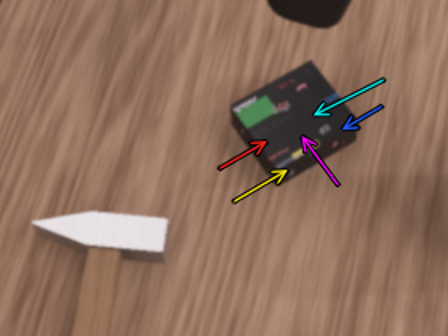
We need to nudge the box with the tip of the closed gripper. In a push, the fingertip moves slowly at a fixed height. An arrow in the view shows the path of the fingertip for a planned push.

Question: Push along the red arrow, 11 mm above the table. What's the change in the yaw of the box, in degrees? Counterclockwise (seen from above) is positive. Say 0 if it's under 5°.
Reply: 0
